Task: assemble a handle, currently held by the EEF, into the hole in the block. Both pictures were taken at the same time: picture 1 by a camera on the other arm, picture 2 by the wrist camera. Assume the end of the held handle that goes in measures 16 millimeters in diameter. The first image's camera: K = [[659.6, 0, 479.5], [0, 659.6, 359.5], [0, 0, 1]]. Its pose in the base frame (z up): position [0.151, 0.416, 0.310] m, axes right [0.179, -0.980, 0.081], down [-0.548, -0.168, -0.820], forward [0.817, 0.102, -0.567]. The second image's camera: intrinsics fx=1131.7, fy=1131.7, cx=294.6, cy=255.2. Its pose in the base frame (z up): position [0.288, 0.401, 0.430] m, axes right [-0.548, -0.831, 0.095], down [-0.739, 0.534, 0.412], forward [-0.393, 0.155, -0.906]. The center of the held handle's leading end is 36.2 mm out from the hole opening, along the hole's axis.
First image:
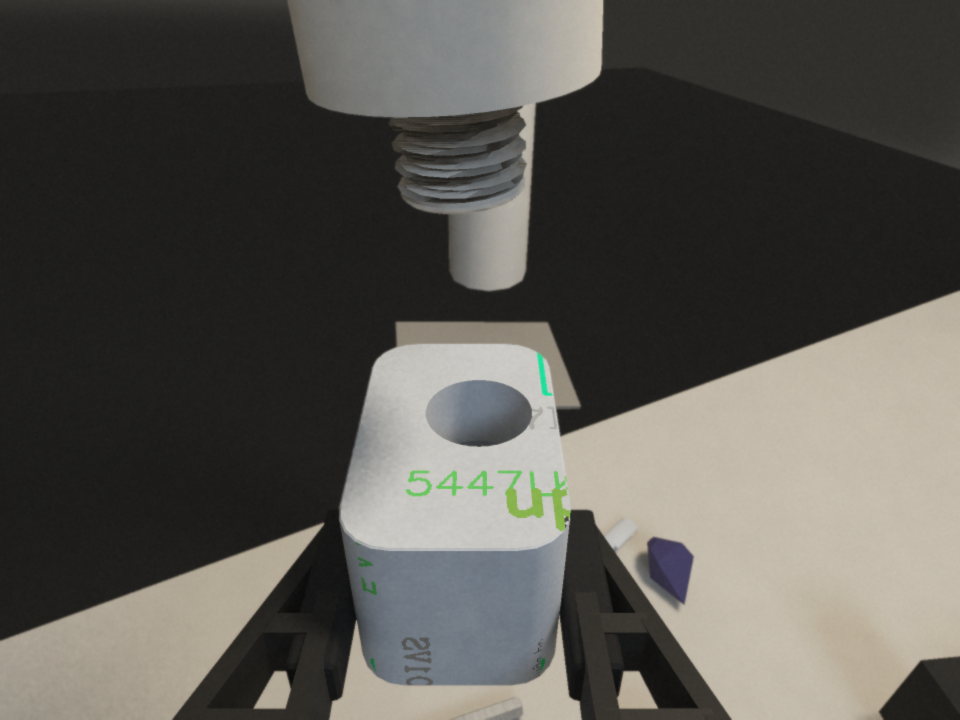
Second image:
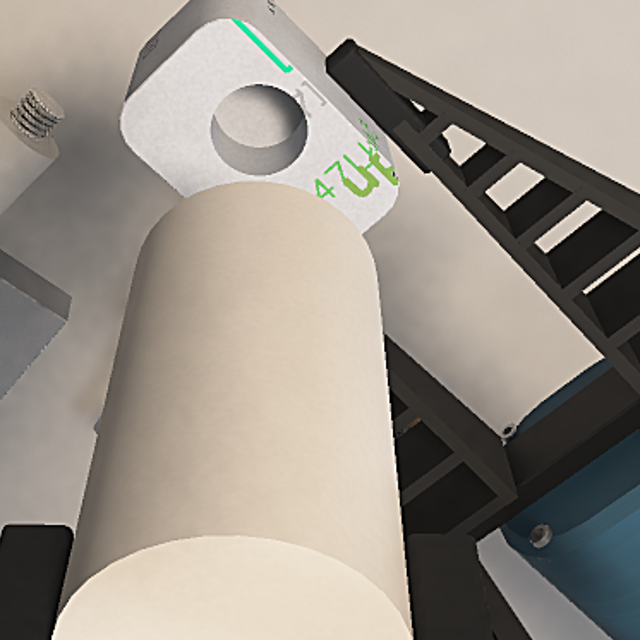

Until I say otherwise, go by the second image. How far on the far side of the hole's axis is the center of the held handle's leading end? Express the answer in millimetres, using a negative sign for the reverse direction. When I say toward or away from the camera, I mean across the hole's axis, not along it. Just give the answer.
+2.6
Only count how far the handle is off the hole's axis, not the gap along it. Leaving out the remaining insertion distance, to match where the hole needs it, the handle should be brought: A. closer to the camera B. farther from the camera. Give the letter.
A
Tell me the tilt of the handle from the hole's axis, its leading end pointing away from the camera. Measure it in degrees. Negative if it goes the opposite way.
-4
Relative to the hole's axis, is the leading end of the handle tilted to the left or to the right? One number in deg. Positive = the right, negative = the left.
+2
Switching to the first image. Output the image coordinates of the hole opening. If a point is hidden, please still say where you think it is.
[478, 411]
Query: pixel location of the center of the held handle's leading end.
[463, 190]
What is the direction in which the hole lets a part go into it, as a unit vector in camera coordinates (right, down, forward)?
[0.00, 0.83, 0.56]
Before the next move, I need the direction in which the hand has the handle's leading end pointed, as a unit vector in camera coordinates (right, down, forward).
[0.07, 0.81, 0.58]
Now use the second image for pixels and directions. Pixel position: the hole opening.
[259, 131]
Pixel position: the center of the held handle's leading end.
[259, 238]
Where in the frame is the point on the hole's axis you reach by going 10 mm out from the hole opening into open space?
[259, 153]
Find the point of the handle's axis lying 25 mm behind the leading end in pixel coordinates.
[253, 339]
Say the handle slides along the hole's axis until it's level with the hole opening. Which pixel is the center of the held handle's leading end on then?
[258, 145]
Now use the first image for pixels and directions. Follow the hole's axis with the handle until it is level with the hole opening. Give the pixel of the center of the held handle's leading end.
[466, 418]
